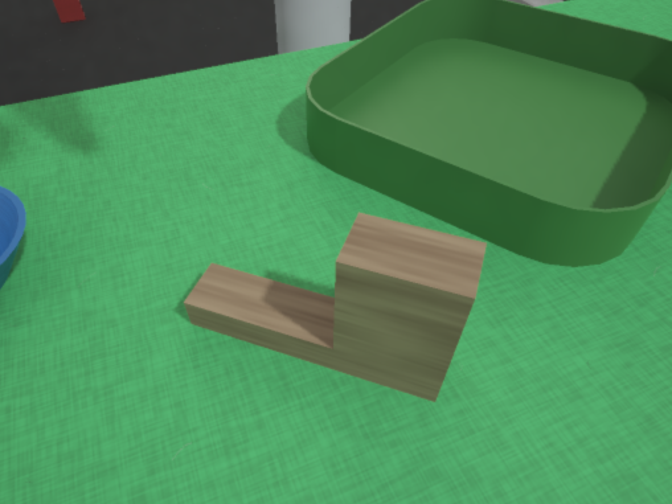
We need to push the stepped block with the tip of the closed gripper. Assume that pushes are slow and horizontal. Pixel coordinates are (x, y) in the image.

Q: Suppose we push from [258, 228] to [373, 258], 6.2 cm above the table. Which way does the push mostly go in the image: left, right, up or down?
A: right

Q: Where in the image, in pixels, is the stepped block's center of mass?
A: [360, 314]

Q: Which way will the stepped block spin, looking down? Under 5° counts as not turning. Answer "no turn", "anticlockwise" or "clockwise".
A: no turn
